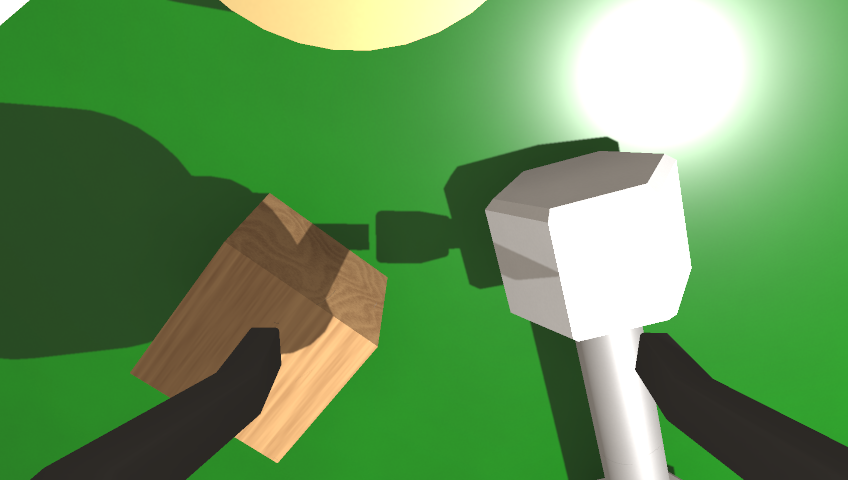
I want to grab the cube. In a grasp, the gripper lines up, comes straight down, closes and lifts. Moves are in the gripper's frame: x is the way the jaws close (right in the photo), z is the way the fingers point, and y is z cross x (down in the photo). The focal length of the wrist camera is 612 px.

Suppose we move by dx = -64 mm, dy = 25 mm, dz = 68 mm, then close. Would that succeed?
Yes

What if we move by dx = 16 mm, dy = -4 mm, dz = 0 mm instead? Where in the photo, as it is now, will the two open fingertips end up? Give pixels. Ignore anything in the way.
[348, 333] and [708, 337]

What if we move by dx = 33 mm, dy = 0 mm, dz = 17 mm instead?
[420, 317] and [740, 321]
